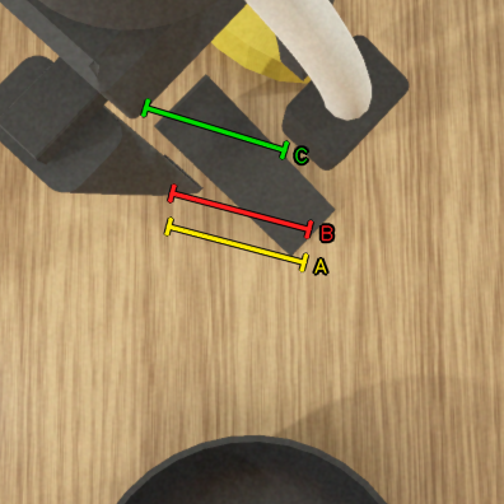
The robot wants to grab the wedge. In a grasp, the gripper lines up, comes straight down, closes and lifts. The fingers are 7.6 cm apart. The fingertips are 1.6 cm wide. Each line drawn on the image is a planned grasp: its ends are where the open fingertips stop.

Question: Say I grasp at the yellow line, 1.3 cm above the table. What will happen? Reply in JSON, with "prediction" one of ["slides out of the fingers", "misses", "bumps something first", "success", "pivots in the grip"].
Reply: {"prediction": "misses"}
